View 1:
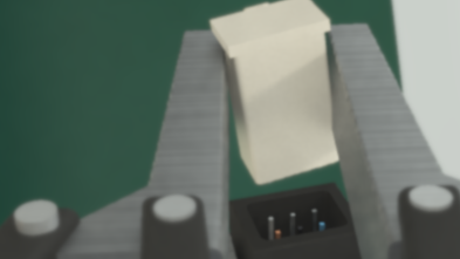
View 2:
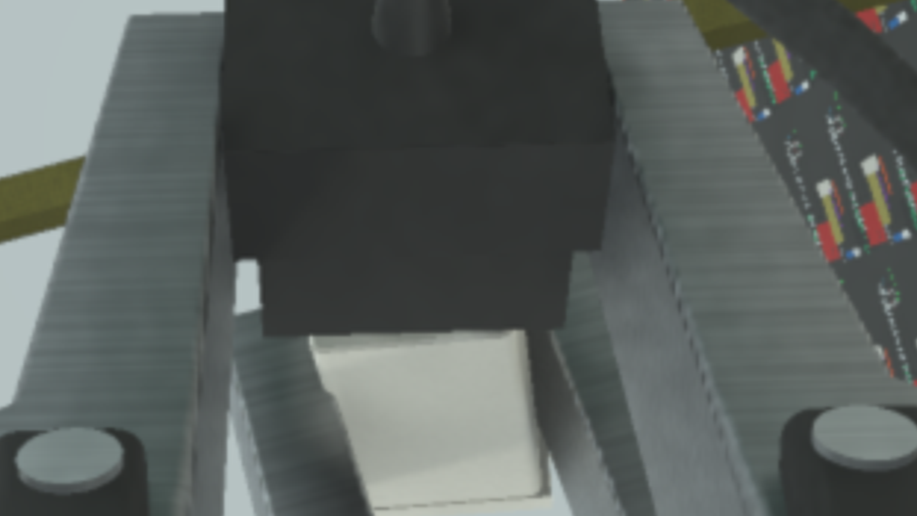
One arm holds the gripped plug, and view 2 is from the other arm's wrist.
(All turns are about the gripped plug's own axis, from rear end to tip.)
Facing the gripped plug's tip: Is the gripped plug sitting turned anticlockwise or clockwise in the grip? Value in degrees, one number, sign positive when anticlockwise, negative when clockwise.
-16
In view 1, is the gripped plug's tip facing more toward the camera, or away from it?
Away
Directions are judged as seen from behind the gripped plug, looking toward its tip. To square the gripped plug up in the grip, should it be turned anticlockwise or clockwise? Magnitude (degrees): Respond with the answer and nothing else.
Clockwise, 16 degrees
